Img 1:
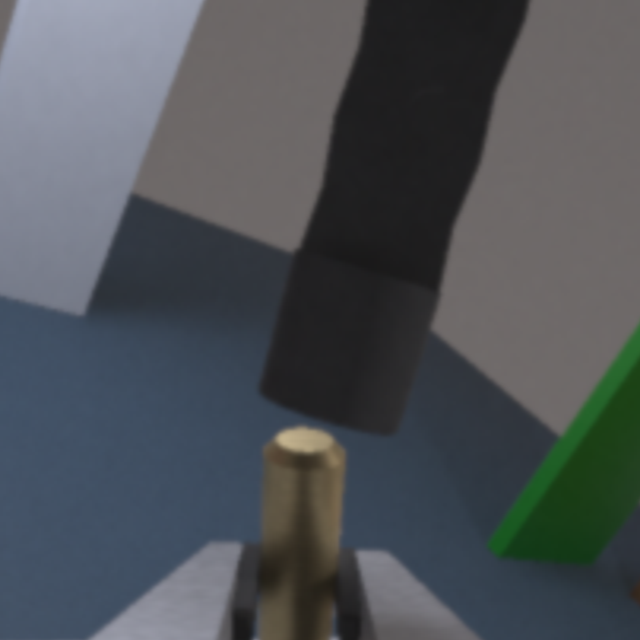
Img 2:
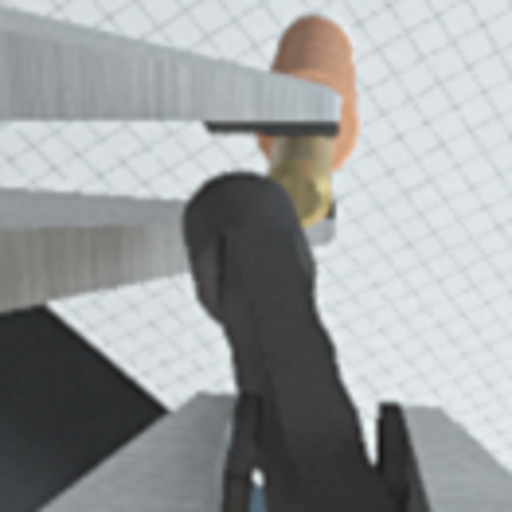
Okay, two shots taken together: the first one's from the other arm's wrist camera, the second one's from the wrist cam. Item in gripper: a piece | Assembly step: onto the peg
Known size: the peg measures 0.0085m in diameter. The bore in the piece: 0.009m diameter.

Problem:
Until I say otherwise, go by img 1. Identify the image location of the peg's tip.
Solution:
(305, 439)

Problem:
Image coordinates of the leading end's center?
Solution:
(327, 412)

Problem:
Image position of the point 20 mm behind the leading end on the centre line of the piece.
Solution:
(393, 183)

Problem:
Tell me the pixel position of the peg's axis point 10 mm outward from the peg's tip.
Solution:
(310, 341)

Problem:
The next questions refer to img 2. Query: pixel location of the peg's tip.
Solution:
(296, 197)

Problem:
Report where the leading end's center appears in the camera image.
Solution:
(239, 222)

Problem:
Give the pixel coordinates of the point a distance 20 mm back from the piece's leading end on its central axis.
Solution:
(267, 317)

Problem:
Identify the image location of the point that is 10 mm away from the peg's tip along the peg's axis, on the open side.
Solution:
(293, 219)

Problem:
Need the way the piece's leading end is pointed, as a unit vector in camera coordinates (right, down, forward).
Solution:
[-0.24, -0.65, 0.72]

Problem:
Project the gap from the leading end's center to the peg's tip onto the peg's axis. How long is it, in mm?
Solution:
5.5 mm

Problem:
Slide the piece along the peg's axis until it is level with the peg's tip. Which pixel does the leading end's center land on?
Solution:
(242, 210)

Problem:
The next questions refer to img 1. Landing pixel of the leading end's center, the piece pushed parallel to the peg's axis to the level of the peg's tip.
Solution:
(323, 467)

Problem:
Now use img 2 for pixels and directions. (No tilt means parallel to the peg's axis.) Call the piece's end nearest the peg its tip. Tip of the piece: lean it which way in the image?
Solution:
Right

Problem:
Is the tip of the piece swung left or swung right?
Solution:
It's swung left.

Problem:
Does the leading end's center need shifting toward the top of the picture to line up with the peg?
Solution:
Yes

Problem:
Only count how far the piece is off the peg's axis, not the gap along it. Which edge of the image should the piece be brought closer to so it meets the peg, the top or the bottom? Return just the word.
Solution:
top

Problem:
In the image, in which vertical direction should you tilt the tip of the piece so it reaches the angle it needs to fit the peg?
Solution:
Down
